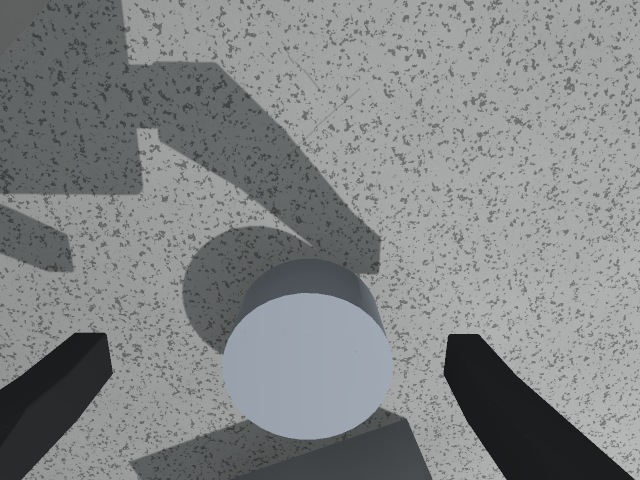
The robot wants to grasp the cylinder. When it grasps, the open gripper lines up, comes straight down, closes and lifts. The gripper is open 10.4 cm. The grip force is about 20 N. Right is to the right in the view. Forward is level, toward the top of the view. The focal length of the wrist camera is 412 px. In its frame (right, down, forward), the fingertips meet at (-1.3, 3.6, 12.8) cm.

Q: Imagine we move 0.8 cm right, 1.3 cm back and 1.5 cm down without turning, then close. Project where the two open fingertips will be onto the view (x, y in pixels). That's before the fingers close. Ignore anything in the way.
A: (157, 361) and (450, 361)

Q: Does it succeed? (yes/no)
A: yes

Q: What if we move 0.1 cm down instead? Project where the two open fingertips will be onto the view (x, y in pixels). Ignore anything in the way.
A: (111, 351) and (444, 352)
